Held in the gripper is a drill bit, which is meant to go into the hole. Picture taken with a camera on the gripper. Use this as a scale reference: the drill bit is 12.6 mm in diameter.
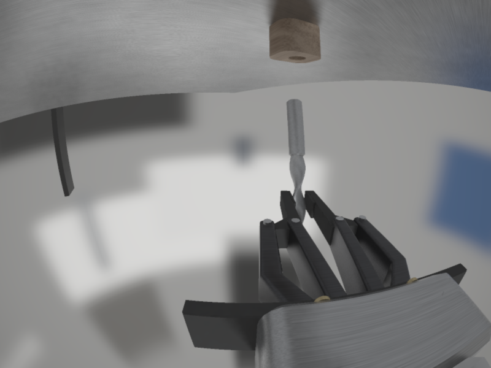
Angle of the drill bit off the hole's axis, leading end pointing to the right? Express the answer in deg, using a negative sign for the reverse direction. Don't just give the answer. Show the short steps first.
Leading end at (293, 101)
50 mm back along its center line: (297, 162)
If it were straight, that would be at (292, 161)
The difference has a component of 5.1 px to the right
At about 1.24 px/mm, that's 5.1 / 1.24 = 4.1 mm
Its tail end leans asin(4.1 / 50) = 5° that way, so its leading end points to the left
Answer: -5

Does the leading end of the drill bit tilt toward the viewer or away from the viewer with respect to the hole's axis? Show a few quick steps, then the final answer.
If it were straight, the drill bit would be seen about 87° from end-on
It's seen about 68° from end-on
Its tail end leans 87 - 68 = 19° toward the viewer, so its leading end points away from the viewer
Answer: Away
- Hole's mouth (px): (297, 58)
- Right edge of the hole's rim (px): (305, 58)
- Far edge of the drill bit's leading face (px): (294, 103)
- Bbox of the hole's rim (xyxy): [288, 56, 305, 60]
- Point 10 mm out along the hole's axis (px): (297, 70)
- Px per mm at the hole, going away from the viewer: 0.3
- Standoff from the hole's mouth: 35.8 mm
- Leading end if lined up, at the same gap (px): (297, 101)
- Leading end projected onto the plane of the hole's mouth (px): (293, 58)
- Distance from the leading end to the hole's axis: 3.2 mm
